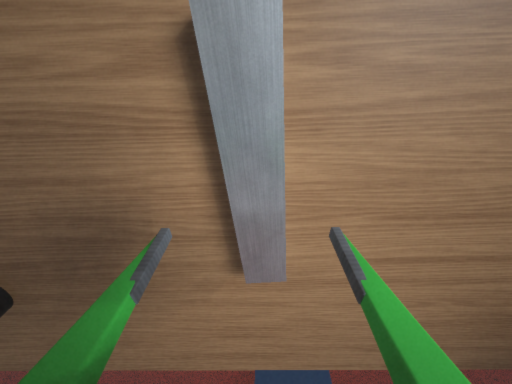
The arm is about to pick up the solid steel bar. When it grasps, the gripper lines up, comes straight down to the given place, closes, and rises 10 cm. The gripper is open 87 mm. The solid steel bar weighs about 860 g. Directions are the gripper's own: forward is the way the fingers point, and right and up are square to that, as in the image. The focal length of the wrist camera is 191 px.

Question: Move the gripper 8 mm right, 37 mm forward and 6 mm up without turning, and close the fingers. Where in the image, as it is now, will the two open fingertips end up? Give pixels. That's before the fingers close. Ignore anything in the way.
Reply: (200, 188) and (325, 188)

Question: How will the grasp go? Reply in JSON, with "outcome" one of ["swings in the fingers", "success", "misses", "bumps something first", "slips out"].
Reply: {"outcome": "success"}

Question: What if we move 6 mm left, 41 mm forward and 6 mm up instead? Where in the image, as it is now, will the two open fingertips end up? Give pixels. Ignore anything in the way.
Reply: (183, 186) and (304, 185)

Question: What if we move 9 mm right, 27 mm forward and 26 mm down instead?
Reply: (205, 232) and (322, 231)
